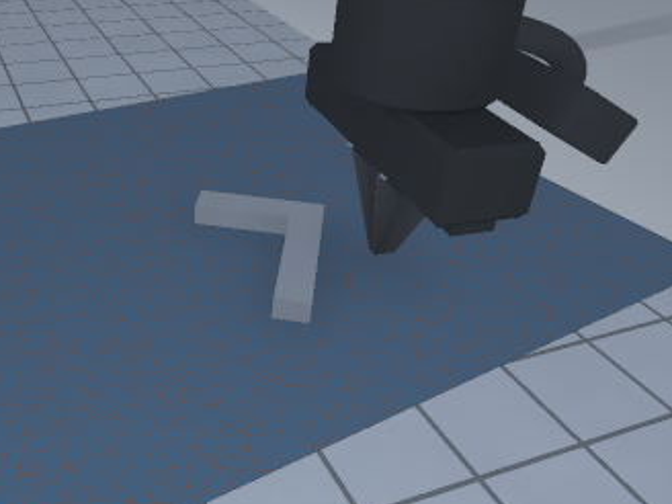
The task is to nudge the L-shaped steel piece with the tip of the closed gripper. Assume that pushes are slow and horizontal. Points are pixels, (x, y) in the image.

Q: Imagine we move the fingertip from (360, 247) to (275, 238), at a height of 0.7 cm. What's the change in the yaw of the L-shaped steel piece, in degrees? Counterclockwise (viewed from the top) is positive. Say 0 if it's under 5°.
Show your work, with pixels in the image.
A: In the image, it goes mostly left.
The center of mass is at (279, 239).
The push's line passes through the center of mass.
Pushing left, through the center of mass, slides it with almost no turn.
Answer: 0
